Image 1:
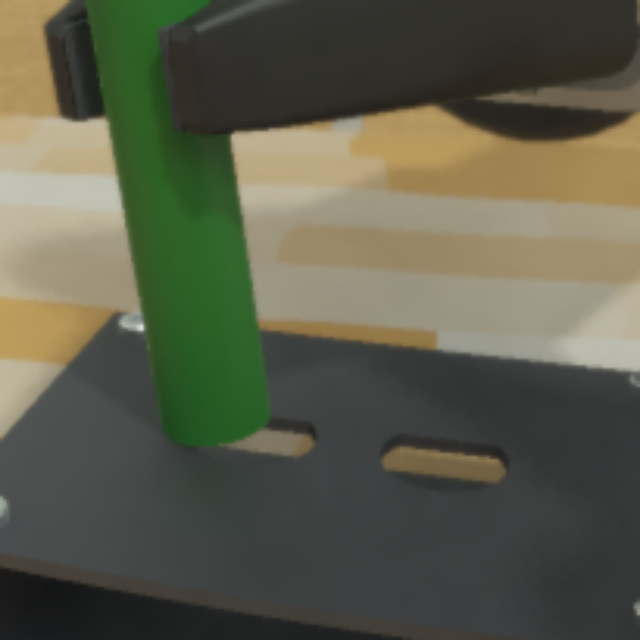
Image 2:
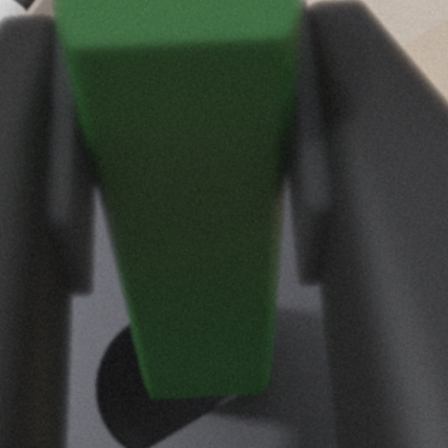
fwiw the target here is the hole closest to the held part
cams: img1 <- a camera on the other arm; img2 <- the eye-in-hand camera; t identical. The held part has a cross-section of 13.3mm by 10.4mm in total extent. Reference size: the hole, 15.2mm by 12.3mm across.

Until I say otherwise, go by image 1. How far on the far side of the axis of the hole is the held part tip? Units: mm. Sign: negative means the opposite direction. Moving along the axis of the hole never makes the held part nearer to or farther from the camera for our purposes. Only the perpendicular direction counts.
1.3
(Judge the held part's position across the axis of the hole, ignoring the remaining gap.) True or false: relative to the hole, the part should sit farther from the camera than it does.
False
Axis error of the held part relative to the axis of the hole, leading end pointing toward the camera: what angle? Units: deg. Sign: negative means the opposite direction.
-1.0
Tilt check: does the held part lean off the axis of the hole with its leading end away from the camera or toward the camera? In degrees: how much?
away, 1.0°
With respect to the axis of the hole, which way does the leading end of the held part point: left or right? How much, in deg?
right, 8.9°
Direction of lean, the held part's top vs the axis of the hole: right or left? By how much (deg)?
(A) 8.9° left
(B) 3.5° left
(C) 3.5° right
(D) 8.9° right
A
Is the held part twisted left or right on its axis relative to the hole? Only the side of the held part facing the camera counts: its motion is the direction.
left
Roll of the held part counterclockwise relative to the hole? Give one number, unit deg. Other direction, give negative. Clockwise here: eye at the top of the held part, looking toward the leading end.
-26.2
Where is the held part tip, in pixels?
(216, 418)
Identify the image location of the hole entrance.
(253, 433)
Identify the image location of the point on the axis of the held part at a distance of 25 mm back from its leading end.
(185, 224)
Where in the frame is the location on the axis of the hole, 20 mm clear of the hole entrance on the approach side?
(257, 277)
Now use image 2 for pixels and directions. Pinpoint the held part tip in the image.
(206, 359)
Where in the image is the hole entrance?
(167, 383)
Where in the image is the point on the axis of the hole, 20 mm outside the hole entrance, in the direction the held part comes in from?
(128, 335)
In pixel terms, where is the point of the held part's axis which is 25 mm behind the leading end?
(197, 253)
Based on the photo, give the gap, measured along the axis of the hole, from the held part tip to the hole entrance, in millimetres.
1.2 mm
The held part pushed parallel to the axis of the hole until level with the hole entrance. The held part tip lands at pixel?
(207, 361)
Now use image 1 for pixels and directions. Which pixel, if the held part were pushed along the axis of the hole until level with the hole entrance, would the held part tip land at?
(216, 427)
